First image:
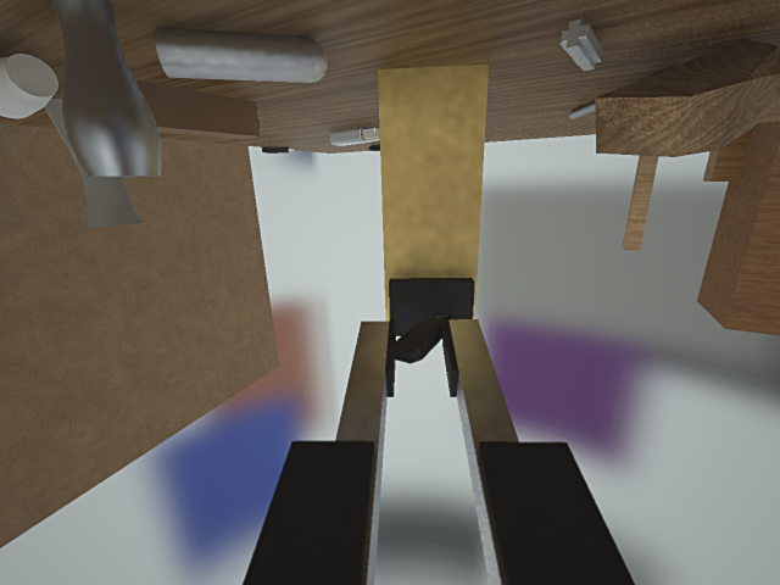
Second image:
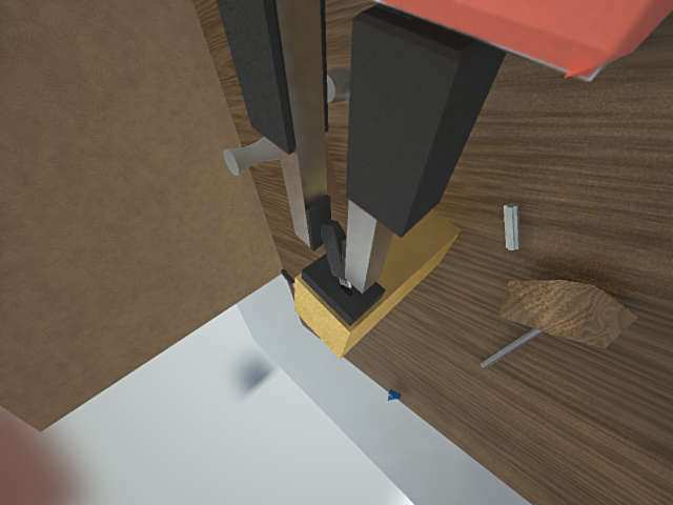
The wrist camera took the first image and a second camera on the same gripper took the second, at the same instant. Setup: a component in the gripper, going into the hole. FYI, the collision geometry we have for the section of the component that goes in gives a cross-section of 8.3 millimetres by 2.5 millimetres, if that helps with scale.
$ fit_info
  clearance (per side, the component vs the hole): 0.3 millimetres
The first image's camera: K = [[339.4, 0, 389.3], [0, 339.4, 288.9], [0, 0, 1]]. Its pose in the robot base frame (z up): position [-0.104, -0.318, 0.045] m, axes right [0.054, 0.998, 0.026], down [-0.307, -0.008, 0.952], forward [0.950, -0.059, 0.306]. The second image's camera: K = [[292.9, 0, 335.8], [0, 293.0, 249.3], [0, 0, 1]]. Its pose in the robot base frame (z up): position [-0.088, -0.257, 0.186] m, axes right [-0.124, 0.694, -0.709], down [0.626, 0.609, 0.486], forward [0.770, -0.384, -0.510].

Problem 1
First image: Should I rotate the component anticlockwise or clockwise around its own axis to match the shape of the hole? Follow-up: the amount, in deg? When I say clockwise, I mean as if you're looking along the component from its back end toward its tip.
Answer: clockwise, 1°
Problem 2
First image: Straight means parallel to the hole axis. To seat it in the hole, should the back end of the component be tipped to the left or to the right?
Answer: right
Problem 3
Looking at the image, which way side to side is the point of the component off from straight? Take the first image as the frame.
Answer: Right
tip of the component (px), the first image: [441, 319]
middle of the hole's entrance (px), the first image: [442, 316]
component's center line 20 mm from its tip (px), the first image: [423, 336]
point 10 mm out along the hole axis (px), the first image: [444, 324]
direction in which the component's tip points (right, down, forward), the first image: [0.51, -0.29, 0.81]
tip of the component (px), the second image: [346, 284]
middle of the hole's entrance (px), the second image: [346, 289]
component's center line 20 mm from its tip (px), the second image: [338, 255]
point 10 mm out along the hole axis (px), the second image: [349, 280]
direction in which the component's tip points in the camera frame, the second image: [0.22, 0.83, 0.51]
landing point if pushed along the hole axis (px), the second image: [345, 288]
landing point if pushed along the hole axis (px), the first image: [440, 316]
